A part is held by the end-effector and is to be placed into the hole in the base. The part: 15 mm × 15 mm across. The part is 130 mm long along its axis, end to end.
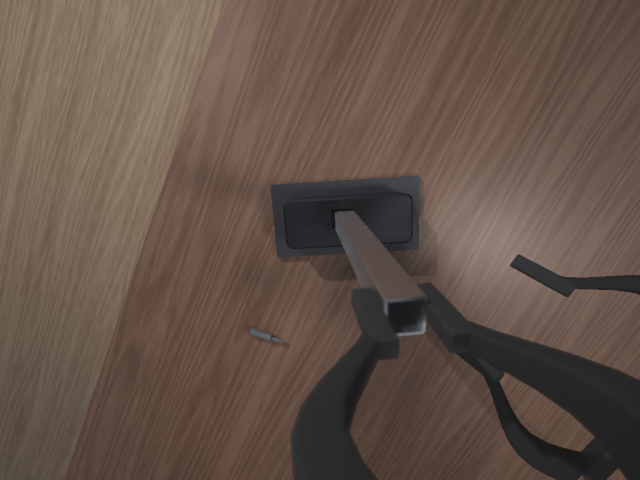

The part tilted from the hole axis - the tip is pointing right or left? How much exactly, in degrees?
left, 5 deg

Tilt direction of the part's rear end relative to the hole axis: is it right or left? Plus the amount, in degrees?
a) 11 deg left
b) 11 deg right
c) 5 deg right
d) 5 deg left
c
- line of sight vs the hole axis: 9 deg
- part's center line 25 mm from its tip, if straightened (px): (347, 226)

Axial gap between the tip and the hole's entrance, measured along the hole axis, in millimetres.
Hard to tell when looking along the axis: roughly 7 to 31 mm. A side view would help.

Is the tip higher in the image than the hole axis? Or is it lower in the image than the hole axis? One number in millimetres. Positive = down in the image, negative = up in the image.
0
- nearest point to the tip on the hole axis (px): (342, 221)
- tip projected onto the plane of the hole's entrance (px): (343, 218)
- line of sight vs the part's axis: 17 deg
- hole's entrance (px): (341, 219)
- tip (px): (344, 220)

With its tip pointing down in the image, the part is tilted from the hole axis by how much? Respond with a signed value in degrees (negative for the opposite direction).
-6

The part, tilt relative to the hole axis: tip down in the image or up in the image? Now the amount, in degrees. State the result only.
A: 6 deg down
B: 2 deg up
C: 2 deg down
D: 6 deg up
D
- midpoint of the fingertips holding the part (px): (391, 293)
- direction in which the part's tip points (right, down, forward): [-0.08, -0.32, 0.95]
